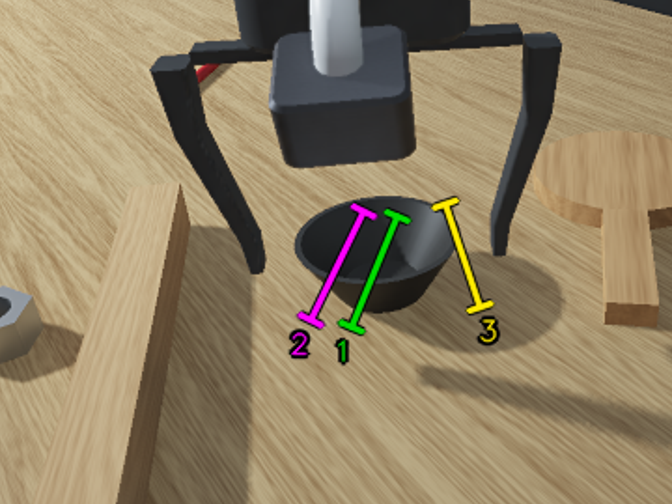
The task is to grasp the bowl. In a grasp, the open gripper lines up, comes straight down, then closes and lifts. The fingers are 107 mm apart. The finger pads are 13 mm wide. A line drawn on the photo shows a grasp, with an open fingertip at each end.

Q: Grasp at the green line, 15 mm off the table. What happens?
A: It's held firmly, and lifts cleanly.
